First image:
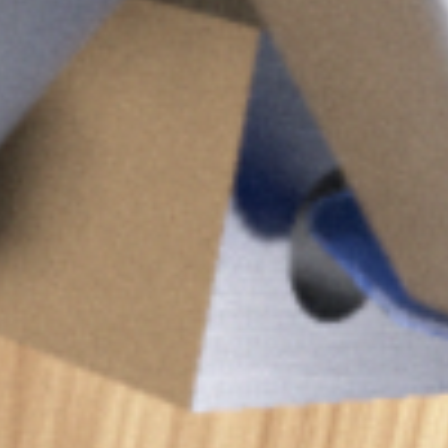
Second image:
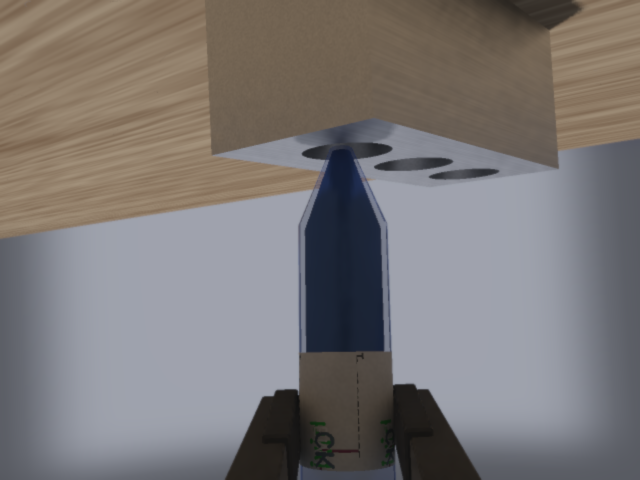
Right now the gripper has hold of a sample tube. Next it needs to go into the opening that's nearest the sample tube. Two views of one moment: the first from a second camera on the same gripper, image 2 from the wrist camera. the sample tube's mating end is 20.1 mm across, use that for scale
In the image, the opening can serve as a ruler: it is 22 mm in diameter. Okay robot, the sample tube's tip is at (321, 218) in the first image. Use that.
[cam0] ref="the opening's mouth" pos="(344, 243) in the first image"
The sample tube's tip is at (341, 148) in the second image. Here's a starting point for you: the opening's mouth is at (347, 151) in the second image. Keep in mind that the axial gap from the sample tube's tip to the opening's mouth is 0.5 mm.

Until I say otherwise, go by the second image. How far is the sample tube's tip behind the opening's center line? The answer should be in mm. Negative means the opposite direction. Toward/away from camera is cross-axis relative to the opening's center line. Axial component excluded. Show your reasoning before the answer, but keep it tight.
The second image: tip at (341, 148), opening at (347, 151)
The first image: tip at (321, 218), opening at (344, 243)
Let g be the gap along the axis, d the offset away from the second image's camera, and s the offset to the right in the second image
s ≈ -1.3 mm
In the second image it looks -0.8 mm out along the axis: 0.98 g + 0.19 d = -0.8
In the first image it looks -2.1 mm across the axis (down is positive): 0.48 d - 0.88 s = -2.1
Solving: g = 0.5 mm, d = -6.8 mm
Answer: -6.8

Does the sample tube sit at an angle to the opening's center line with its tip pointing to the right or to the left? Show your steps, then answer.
Tip at (341, 148)
50 mm back along its center line: (345, 370)
If it were straight, that would be at (352, 367)
The difference has a component of 6.7 px to the left
At about 4.52 px/mm, that's 6.7 / 4.52 = 1.5 mm
Its tail end leans asin(1.5 / 50) = 2° that way, so its tip points to the right
Answer: Right

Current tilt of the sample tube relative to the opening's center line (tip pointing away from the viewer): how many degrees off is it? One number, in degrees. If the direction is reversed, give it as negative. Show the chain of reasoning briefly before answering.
If it were straight, the sample tube would be seen about 79° from end-on
It's seen about 72° from end-on
Its tail end leans 79 - 72 = 7° toward the viewer, so its tip points away from the viewer
Answer: 7
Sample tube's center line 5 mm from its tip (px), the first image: (349, 226)
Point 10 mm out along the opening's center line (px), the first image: (404, 263)
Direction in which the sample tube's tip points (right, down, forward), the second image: [-0.01, -0.98, 0.17]
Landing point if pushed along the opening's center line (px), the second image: (341, 146)
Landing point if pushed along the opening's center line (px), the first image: (318, 217)
